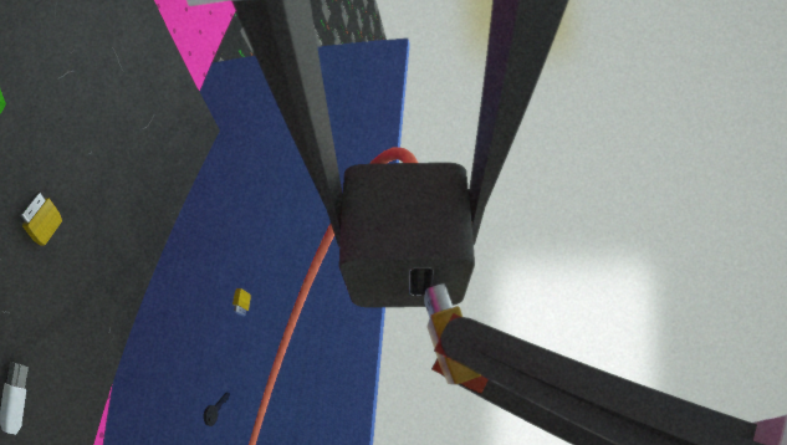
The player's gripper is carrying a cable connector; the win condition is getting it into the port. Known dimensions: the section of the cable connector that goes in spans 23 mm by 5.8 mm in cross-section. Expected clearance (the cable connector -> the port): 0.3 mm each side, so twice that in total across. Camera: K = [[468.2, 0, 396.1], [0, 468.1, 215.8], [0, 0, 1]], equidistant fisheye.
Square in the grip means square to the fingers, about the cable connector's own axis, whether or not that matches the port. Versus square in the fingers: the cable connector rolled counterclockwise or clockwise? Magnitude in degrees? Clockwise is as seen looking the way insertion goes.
Counterclockwise, 1 deg
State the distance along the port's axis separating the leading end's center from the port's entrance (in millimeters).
2.4 mm
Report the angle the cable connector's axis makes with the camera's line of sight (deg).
81 deg
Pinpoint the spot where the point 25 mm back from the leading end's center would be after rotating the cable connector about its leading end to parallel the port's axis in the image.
(436, 373)
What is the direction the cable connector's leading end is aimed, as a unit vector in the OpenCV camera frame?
[-0.30, -0.90, 0.33]
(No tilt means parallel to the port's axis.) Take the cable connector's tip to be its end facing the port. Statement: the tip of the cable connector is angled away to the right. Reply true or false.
false
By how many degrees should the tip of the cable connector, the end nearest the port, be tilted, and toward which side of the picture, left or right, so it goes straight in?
16° to the right
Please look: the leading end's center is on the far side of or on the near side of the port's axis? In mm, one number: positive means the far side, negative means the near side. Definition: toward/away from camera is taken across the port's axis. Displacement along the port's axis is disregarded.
2.6
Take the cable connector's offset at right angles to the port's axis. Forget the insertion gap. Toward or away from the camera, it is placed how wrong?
Too far away from the camera
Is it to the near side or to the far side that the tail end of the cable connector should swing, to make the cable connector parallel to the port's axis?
Near side
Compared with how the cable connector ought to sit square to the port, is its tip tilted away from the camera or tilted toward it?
Toward it
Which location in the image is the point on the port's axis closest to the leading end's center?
(421, 289)
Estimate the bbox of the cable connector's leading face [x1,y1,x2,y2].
[423, 282, 444, 300]
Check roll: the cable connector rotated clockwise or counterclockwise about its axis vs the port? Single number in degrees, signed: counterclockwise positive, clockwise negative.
1
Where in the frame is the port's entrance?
(420, 282)
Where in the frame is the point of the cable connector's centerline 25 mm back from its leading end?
(459, 370)
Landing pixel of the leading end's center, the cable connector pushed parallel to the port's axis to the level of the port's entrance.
(433, 284)
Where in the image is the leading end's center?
(433, 292)
